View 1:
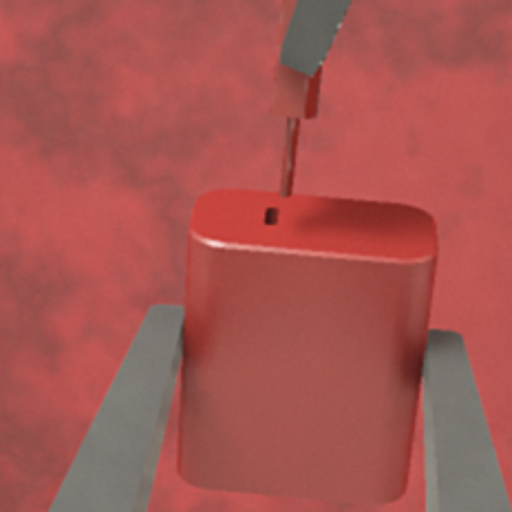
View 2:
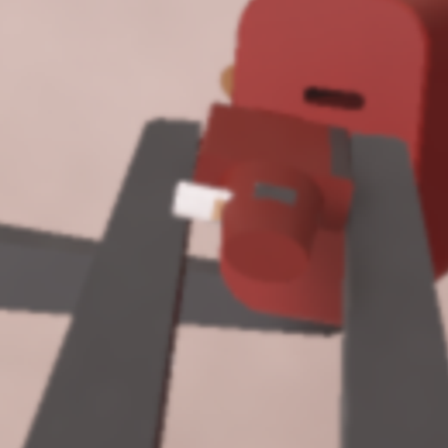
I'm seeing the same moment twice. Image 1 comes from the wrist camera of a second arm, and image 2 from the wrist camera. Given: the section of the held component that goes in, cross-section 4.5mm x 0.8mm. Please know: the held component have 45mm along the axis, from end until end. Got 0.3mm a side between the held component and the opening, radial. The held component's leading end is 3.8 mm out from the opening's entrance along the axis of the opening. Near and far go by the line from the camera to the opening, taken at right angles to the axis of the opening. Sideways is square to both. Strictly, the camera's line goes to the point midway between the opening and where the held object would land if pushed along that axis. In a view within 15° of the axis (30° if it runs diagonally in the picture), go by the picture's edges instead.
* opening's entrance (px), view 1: (271, 216)
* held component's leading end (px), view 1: (285, 196)
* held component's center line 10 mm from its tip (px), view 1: (295, 100)
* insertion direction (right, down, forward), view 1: [-0.07, 0.88, 0.48]
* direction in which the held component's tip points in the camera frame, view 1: [-0.11, 0.98, 0.18]
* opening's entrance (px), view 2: (333, 98)
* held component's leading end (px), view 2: (277, 117)
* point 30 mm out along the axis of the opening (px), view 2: (197, 153)
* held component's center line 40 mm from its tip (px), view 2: (267, 236)
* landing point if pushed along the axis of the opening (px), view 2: (293, 111)
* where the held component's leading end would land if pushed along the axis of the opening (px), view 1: (282, 229)
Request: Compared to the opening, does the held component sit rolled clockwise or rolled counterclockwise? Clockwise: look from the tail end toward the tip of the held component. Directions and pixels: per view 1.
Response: clockwise
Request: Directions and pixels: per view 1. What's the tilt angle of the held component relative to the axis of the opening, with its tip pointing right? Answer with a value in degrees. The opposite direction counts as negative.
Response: -2
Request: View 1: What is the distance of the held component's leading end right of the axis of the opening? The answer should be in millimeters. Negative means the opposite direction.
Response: 1.3
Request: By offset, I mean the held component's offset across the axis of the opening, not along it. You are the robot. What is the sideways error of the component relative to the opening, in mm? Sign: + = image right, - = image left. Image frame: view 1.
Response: +1.3 mm
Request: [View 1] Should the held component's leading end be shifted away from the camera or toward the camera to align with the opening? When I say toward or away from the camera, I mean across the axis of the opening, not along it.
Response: away
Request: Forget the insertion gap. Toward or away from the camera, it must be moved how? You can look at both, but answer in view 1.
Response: Away from the camera
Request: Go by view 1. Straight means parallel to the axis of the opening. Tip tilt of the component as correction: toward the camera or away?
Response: As correction, the tip should be tilted 18° away from the camera.
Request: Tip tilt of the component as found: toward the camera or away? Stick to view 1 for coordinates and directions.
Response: As found, the tip is tilted 18° toward the camera.
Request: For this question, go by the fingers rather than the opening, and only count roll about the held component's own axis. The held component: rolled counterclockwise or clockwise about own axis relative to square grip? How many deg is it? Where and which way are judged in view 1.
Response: clockwise, 7°
